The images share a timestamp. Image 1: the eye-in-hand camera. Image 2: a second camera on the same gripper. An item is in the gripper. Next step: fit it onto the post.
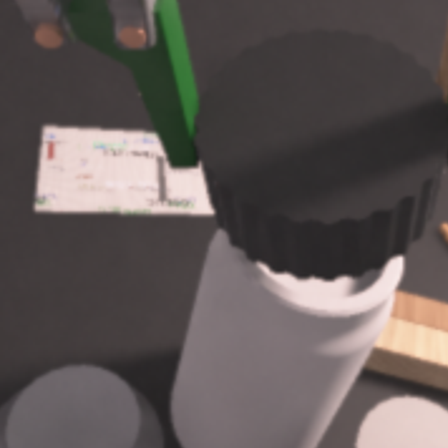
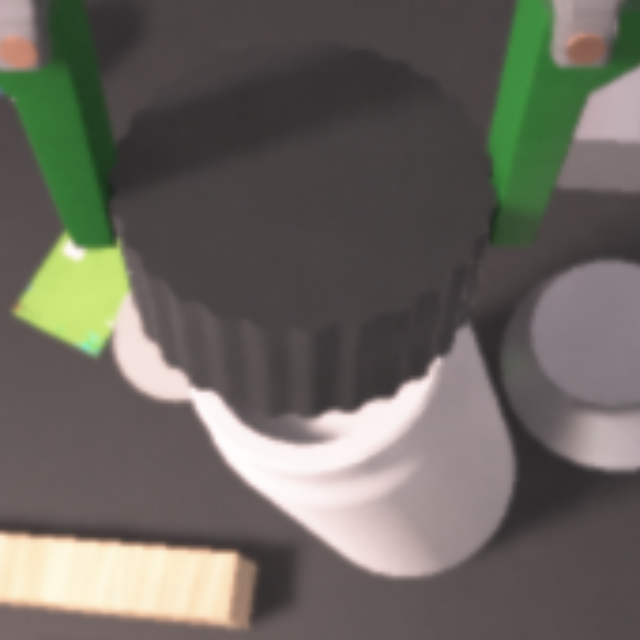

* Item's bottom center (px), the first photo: (323, 179)
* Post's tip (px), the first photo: (317, 235)
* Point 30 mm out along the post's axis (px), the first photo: (348, 158)
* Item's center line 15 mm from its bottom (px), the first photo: (322, 141)
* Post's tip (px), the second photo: (312, 335)
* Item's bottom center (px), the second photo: (302, 265)
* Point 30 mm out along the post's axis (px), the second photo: (263, 268)
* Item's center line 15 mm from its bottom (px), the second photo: (302, 209)
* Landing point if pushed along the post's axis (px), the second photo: (336, 319)
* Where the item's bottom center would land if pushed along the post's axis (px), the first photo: (300, 240)

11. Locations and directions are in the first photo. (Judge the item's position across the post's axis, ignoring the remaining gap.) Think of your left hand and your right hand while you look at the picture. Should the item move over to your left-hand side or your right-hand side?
It should move over to the right-hand side.

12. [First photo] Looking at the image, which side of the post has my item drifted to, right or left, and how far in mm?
Left, 4 mm

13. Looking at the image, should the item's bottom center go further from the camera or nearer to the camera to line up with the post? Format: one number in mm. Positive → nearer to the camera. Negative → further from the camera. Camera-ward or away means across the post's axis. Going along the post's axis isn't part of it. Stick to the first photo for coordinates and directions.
-4

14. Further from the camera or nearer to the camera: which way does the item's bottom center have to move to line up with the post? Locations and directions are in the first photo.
Further

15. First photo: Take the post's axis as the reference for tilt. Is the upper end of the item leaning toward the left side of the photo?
Yes

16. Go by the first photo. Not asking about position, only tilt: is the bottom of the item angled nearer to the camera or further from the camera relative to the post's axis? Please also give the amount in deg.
14° further

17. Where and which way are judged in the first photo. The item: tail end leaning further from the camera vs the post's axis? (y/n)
No
